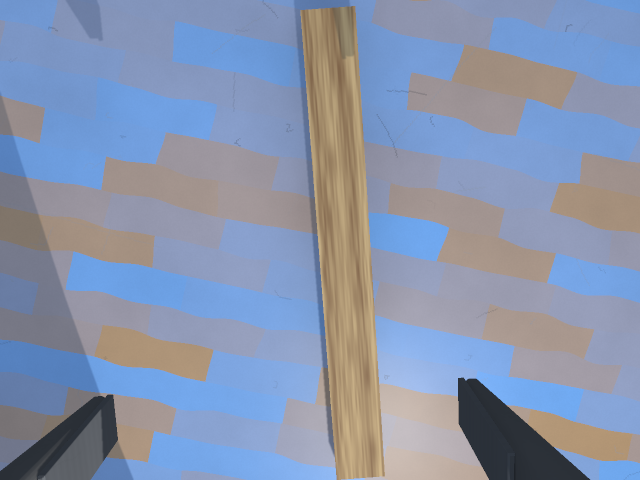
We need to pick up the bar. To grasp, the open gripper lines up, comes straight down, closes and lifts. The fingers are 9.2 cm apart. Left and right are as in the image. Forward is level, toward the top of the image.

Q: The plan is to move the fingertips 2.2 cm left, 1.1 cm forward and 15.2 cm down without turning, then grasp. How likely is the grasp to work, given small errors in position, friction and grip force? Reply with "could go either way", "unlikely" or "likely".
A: unlikely
